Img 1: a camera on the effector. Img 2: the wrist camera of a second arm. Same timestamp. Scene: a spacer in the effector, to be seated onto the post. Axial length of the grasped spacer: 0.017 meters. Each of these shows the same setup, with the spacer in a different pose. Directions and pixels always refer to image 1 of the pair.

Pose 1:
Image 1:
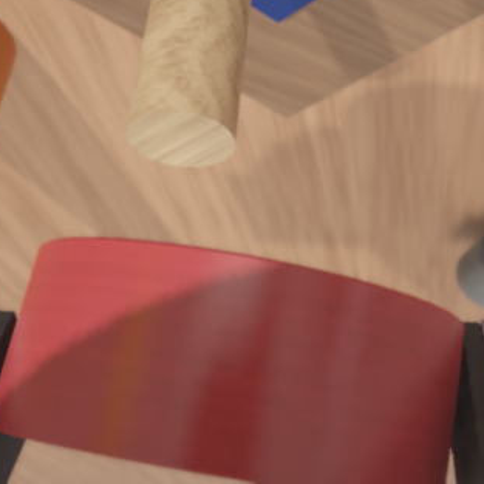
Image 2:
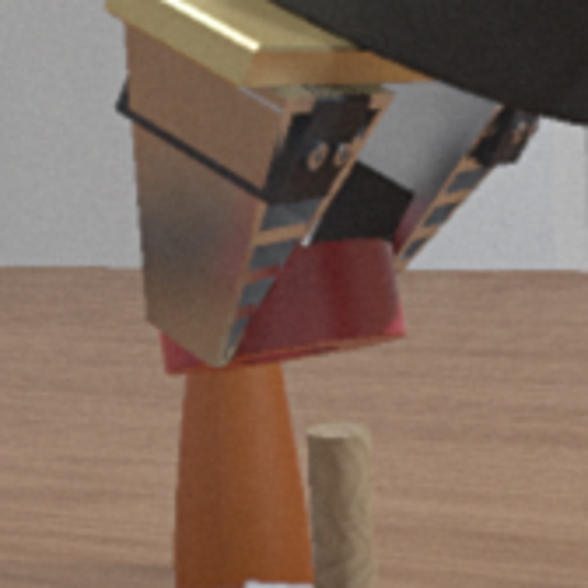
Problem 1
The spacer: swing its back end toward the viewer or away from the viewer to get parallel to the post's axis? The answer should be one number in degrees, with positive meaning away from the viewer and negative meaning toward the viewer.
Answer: -13.7
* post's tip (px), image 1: (181, 140)
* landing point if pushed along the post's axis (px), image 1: (265, 166)

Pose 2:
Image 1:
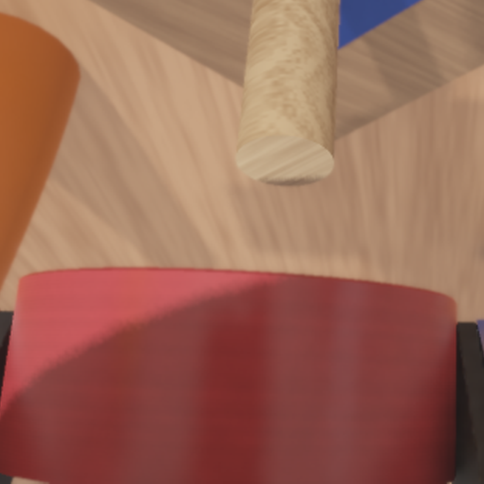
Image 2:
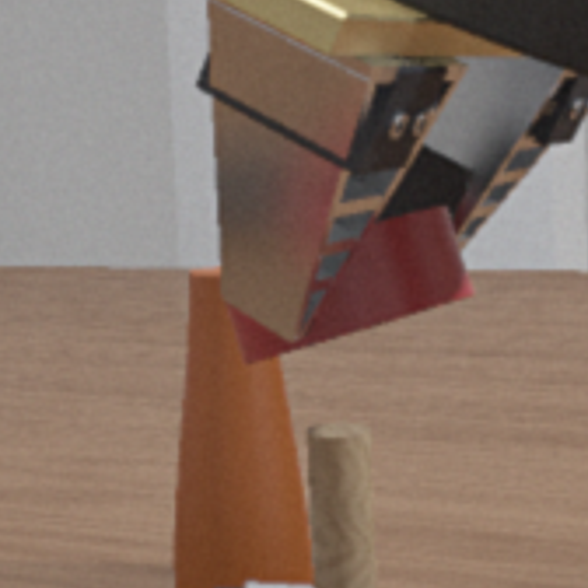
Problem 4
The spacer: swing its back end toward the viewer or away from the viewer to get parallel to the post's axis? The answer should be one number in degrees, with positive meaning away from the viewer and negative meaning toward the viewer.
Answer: -17.5
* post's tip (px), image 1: (284, 162)
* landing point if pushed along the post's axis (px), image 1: (258, 145)

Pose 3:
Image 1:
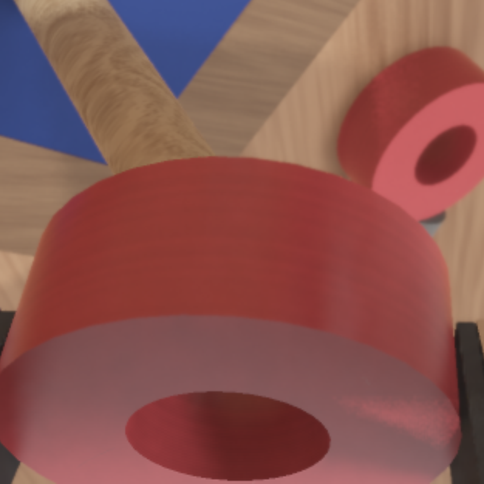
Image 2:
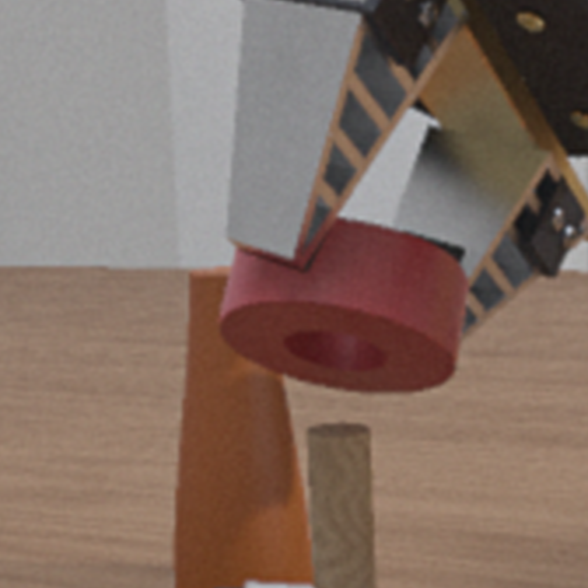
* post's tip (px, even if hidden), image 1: (188, 203)
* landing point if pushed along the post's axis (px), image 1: (190, 201)

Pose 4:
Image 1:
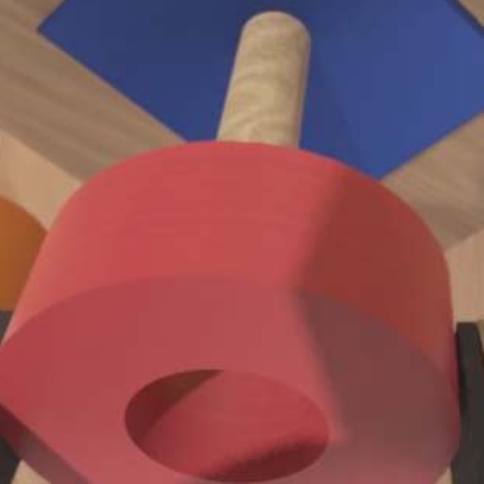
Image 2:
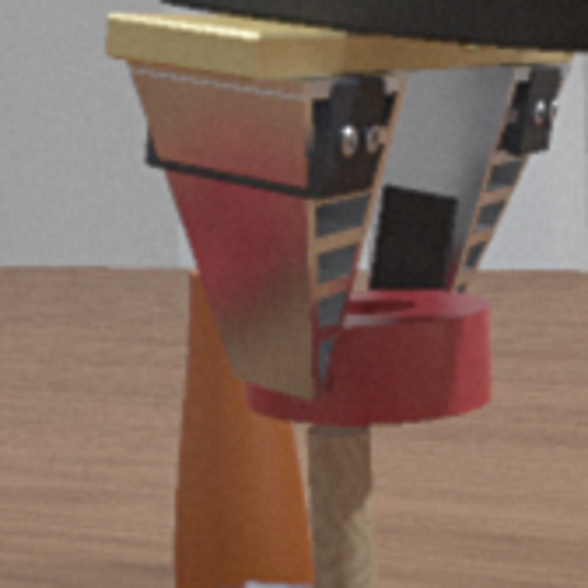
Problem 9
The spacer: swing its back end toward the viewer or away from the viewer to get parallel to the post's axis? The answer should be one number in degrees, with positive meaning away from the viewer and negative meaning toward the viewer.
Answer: 0.0
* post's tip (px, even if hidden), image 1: (232, 286)
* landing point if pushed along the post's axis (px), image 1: (257, 243)

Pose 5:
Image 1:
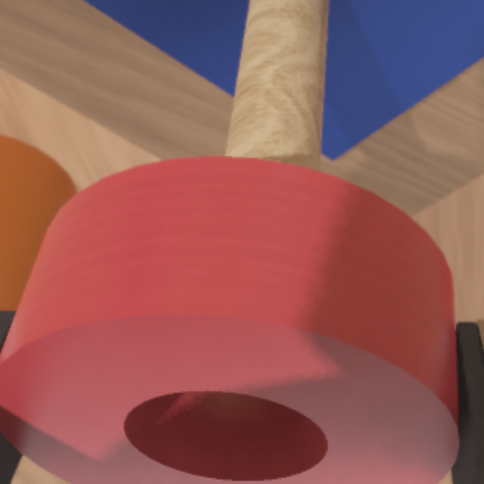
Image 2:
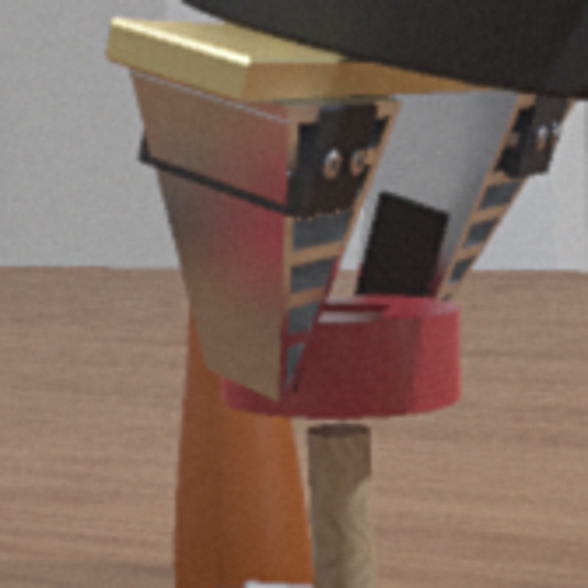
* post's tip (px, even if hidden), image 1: (263, 246)
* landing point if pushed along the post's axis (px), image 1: (255, 245)

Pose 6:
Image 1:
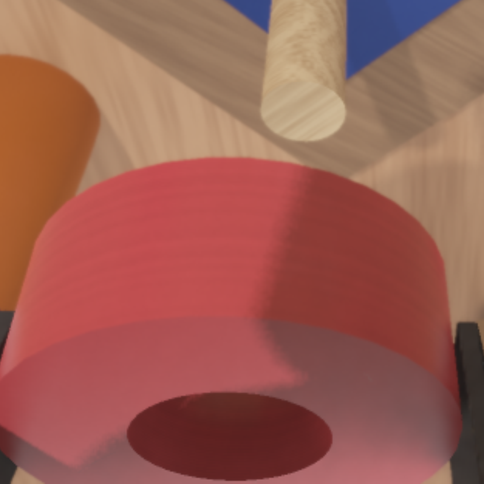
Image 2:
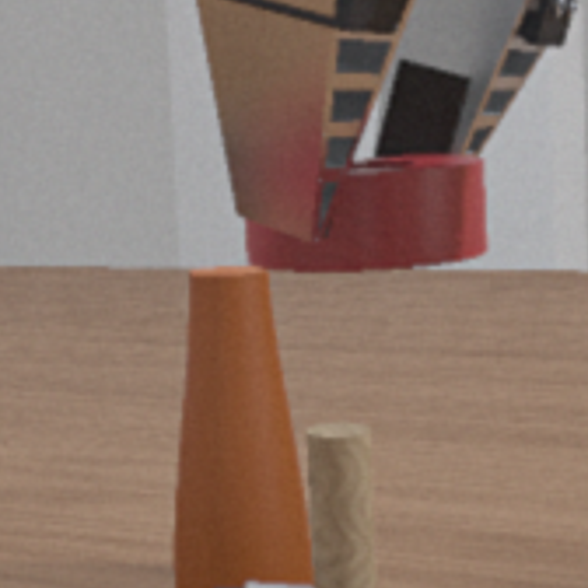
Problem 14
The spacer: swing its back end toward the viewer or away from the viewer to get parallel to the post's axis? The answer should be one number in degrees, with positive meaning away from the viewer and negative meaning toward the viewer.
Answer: 0.0
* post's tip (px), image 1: (303, 112)
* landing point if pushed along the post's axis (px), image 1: (264, 87)
